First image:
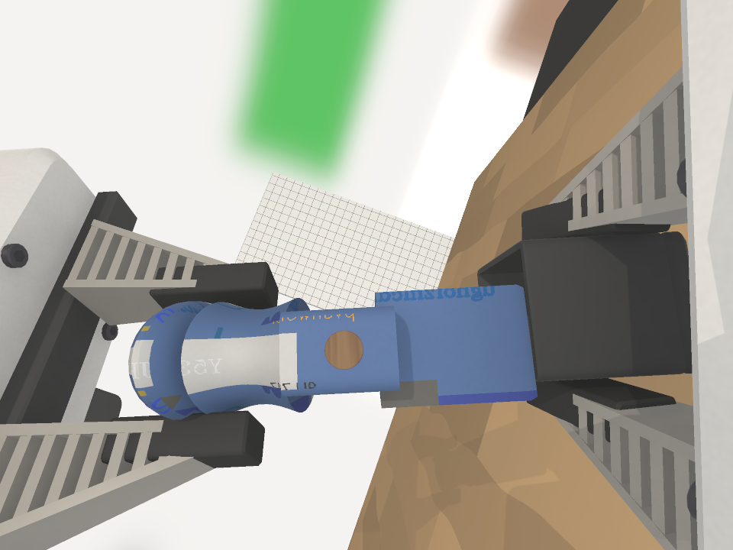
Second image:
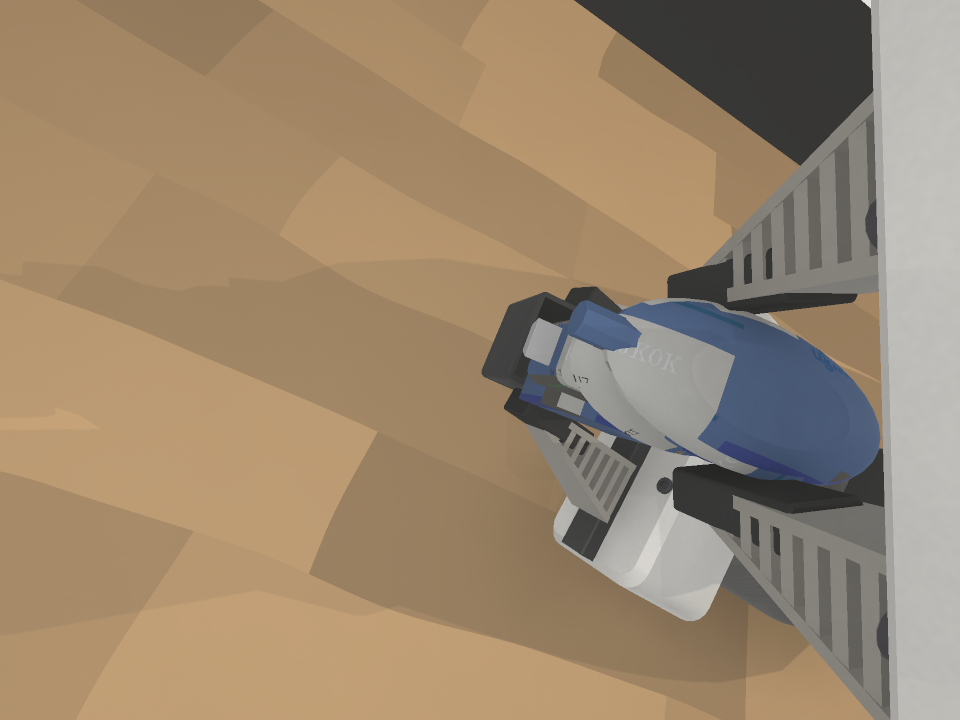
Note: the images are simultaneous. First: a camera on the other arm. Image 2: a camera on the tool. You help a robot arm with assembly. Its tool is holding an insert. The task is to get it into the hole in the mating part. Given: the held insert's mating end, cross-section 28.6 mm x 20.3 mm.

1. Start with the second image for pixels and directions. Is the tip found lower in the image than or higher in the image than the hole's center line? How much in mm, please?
Lower, 6.4 mm
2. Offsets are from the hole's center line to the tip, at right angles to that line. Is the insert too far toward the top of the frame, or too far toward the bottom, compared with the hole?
Too far toward the bottom
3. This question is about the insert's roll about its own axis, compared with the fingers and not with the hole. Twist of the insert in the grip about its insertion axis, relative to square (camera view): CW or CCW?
CW
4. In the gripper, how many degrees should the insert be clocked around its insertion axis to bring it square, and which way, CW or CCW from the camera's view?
23° CCW
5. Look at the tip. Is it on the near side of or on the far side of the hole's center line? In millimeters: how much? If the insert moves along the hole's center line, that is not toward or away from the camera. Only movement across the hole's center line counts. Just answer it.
Near side, 0.6 mm
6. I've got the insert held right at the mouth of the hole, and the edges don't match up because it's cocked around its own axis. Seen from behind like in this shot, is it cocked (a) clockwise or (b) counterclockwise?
b
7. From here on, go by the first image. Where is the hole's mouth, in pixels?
(501, 314)
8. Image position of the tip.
(506, 342)
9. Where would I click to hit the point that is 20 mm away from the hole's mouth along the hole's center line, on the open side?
(410, 319)
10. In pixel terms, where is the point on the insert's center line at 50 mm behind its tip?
(271, 355)
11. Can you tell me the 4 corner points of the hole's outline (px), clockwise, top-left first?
(478, 274), (520, 248), (535, 373), (487, 363)
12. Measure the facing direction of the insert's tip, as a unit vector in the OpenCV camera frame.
[1.00, -0.06, -0.01]
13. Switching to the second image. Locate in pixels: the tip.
(576, 381)
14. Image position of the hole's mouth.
(578, 358)
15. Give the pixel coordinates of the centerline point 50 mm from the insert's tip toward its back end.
(692, 390)
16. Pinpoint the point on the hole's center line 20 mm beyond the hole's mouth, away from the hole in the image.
(614, 357)
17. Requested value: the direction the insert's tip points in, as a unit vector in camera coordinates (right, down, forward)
[-0.24, 0.01, 0.97]
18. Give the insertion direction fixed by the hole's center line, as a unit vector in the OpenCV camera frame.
[-0.24, 0.01, 0.97]
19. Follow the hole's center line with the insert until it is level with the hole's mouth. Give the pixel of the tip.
(576, 381)
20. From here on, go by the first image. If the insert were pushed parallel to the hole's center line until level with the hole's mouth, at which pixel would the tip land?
(507, 342)
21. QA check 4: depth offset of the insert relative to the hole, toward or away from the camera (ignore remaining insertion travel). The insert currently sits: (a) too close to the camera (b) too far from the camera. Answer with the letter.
a
